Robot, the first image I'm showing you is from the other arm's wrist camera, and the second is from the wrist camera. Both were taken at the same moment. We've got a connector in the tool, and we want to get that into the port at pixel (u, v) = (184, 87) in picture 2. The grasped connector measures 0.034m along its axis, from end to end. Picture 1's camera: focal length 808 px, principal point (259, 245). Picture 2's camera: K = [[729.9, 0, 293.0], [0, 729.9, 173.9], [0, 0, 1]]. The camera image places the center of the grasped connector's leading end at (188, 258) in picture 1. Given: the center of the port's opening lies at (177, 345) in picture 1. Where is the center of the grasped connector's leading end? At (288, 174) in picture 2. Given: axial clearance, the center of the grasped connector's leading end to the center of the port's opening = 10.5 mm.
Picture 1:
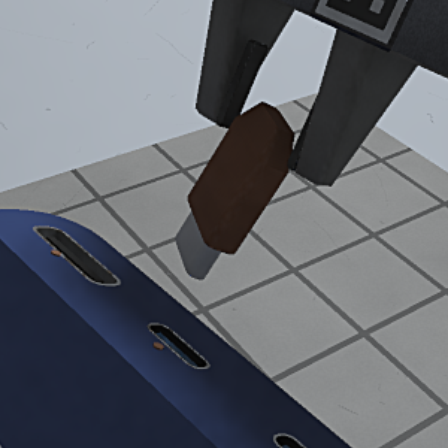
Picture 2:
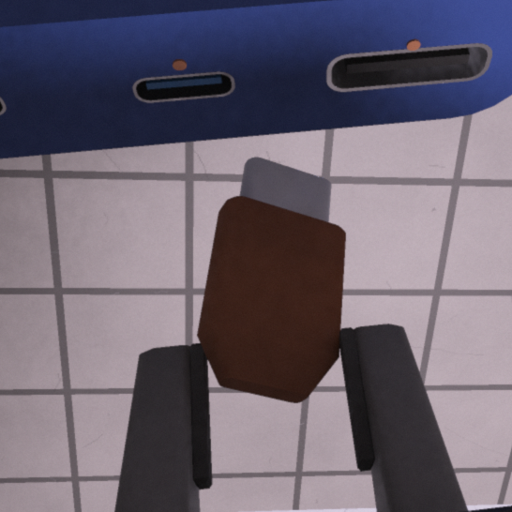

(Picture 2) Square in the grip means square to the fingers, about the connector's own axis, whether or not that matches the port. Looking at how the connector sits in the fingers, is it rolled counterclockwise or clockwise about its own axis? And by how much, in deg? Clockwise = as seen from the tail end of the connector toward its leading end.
clockwise, 24 deg
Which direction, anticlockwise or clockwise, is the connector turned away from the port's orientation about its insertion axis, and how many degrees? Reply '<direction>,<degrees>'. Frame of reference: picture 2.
clockwise,24
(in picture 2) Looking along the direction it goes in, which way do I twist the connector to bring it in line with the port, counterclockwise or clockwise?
Twist it 24° counterclockwise.
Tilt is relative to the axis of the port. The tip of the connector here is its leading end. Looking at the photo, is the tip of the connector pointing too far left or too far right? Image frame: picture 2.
It's pointing too far right.
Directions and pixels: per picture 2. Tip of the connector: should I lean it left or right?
Left.
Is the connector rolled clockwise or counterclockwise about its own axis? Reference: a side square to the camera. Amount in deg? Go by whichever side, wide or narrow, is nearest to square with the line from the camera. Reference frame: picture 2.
clockwise, 19 deg
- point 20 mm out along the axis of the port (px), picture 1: (219, 250)
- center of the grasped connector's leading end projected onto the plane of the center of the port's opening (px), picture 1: (169, 303)
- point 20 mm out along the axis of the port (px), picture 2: (187, 197)
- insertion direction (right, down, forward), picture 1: [-0.39, 0.88, 0.28]
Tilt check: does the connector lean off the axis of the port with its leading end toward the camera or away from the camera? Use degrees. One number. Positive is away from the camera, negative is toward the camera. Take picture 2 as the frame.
0
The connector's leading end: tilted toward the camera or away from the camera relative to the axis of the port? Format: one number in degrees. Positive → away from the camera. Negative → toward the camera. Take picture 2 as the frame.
0
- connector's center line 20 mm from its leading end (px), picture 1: (239, 178)
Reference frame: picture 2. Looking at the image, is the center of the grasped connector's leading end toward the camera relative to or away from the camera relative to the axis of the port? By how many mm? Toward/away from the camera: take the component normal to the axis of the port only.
away, 10.0 mm
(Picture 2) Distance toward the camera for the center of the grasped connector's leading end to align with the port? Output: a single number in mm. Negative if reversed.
10.0
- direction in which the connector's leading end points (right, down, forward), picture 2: [0.09, -0.82, 0.57]
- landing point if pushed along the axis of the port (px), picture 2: (282, 122)
